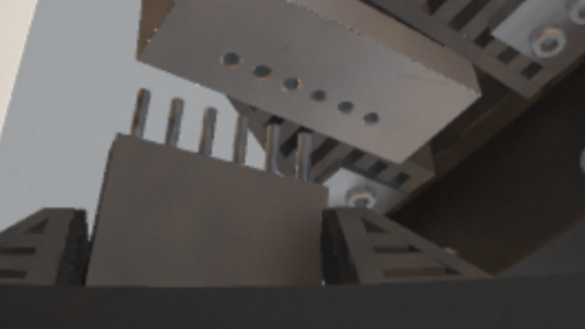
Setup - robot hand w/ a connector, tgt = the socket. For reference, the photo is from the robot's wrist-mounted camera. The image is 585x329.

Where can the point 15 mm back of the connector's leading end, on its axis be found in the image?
(214, 206)

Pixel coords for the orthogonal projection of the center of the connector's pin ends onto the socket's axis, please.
(306, 102)

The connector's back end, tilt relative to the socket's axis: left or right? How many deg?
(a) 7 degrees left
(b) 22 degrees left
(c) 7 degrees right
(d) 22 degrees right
a

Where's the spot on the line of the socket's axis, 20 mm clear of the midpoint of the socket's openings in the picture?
(316, 203)

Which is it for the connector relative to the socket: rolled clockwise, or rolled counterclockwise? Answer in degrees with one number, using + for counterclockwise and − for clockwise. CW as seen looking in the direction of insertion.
11

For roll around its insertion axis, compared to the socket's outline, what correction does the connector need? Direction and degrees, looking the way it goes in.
Clockwise 11°

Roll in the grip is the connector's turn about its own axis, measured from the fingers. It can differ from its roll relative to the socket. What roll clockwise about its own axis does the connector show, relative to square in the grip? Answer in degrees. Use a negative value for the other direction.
17

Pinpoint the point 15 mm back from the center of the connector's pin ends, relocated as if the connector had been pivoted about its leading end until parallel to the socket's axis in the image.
(227, 197)

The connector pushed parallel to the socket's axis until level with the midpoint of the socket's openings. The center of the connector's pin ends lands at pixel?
(226, 103)

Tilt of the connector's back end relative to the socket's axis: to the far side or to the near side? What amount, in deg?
9 degrees to the far side

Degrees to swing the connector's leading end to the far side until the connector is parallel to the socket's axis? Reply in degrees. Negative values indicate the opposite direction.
9

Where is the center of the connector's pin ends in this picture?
(226, 114)

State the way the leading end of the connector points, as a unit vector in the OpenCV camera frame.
[0.14, -0.86, 0.50]

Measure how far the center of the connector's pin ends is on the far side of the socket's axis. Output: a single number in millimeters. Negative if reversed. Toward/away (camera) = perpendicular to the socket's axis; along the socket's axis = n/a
2

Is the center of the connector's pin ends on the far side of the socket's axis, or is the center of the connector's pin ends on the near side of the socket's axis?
Far side
